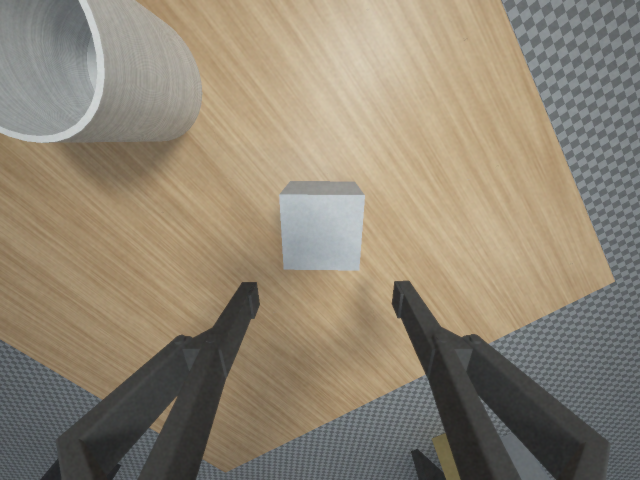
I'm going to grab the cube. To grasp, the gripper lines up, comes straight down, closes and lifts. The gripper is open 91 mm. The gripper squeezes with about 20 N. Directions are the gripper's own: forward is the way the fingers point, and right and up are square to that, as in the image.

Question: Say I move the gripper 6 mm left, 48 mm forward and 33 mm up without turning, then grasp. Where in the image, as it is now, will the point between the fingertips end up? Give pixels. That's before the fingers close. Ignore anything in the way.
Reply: (317, 223)

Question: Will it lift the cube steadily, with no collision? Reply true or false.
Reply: true
